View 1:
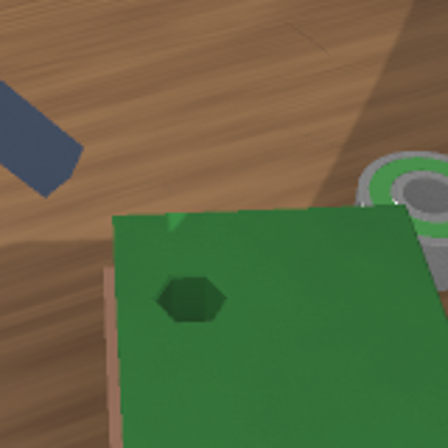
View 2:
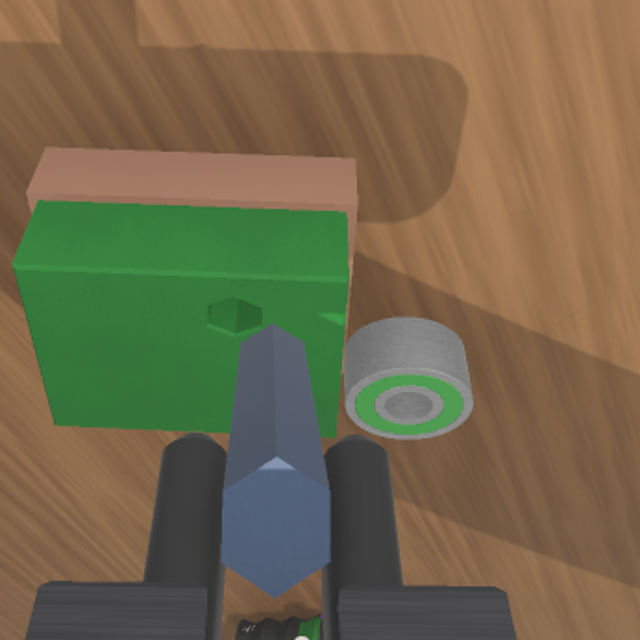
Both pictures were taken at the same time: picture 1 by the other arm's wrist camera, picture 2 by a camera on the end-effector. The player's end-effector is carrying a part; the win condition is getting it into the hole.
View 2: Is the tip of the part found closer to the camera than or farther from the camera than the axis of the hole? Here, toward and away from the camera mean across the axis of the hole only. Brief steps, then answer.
View 2: tip at (272, 362), hole at (234, 317)
View 1: tip at (58, 168), hole at (192, 297)
Let g be the gap along the axis, d the offset away from view 2's camera, and s the offset to the right in view 2
s ≈ 9.6 mm
In view 2 it looks 7.7 mm out along the axis: 0.83 g + 0.56 d - 0.01 s = 7.7
In view 1 it looks -28.9 mm across the axis (right is positive): 1.0 d - 0.05 s = -28.9
Solving: g = 28.6 mm, d = -28.4 mm
Answer: Closer
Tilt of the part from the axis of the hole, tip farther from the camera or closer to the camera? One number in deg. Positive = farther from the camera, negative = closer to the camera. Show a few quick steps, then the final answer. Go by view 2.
If it were straight, the part would be seen about 59° from end-on
It's seen about 15° from end-on
Its tail end leans 59 - 15 = 44° closer to the camera, so its tip points farther from the camera
Answer: +44
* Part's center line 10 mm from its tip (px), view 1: (23, 141)
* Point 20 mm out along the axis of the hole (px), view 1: (194, 230)
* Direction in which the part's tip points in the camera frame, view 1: [0.66, 0.57, 0.48]
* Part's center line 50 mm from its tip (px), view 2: (274, 467)
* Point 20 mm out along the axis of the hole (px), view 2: (225, 395)
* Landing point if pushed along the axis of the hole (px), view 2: (278, 248)
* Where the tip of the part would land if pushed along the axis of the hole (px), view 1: (66, 265)
